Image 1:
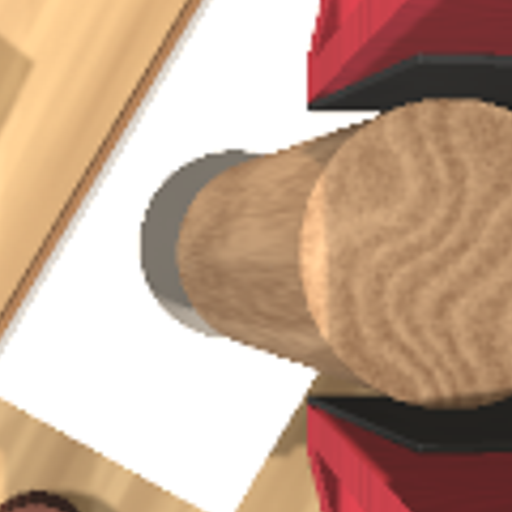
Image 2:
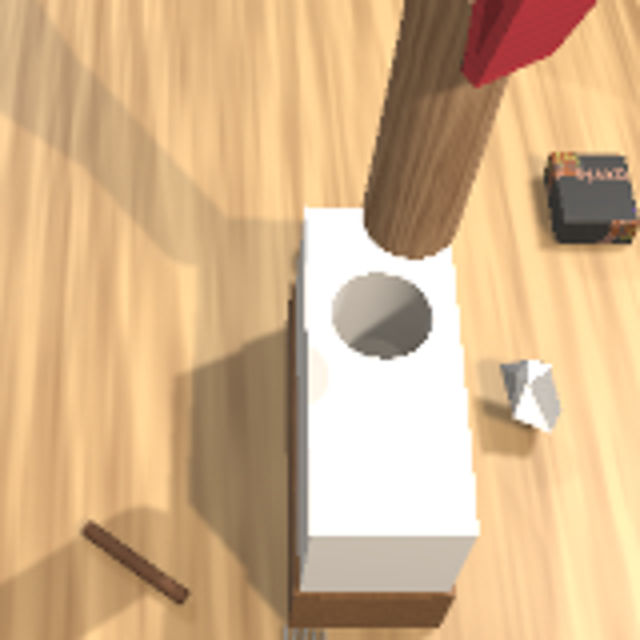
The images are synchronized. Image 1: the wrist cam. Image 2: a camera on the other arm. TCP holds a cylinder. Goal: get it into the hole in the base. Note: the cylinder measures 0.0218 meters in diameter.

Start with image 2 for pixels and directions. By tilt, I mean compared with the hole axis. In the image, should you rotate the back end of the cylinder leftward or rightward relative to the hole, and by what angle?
Leftward, 2°
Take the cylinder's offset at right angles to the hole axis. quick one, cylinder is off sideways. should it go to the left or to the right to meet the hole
to the left
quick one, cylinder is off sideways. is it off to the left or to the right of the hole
to the right
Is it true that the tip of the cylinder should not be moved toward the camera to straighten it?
No
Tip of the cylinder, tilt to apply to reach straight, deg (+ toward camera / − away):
6°
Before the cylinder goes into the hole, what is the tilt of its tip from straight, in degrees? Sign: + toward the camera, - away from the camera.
-6°
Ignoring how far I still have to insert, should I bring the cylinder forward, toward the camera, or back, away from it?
I should bring it back.
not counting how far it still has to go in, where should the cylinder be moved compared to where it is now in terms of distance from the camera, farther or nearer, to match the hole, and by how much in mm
farther, 2.4 mm
